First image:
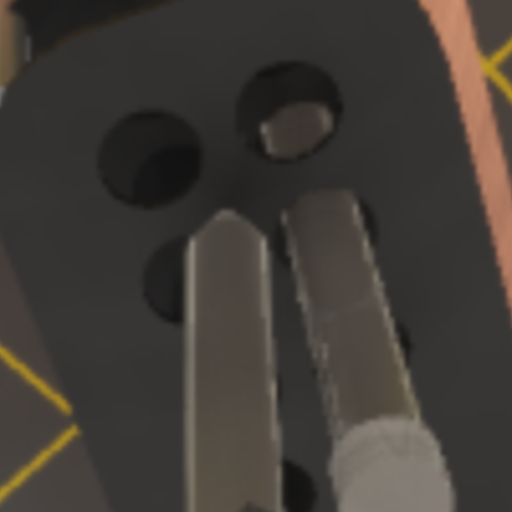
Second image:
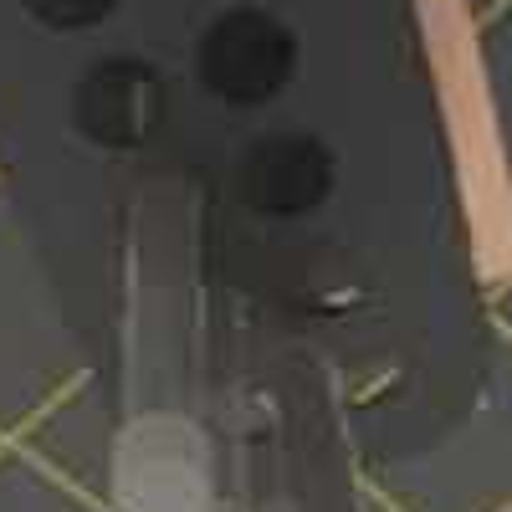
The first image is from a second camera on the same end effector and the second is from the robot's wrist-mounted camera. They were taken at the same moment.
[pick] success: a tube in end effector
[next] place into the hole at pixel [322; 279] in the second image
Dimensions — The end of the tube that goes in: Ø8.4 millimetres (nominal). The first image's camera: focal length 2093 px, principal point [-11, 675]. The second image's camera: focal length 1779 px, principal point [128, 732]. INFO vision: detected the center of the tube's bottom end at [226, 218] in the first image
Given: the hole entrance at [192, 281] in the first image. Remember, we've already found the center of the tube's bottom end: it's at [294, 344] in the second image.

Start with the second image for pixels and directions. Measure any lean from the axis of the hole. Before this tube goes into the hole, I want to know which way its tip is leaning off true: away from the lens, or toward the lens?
Away from the lens
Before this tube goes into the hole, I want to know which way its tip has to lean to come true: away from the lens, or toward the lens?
Toward the lens
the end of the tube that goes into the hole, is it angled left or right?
left
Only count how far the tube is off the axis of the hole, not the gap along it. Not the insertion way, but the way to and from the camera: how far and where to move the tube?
7.9 mm closer to the camera
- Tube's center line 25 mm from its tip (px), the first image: [230, 341]
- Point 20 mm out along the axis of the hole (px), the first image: [205, 369]
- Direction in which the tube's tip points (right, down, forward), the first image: [0.07, -0.65, 0.76]
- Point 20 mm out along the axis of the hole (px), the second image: [331, 372]
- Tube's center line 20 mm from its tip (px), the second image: [311, 432]
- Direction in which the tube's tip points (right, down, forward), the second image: [-0.04, -0.68, 0.73]
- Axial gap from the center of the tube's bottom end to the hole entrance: 1.9 mm
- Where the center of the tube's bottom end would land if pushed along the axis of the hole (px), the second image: [293, 336]
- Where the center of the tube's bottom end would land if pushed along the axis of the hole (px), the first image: [225, 210]
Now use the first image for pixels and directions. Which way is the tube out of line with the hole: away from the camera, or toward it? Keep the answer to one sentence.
It is out of line toward the camera.
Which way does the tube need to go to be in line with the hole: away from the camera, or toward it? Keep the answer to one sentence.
It needs to go away from the camera.
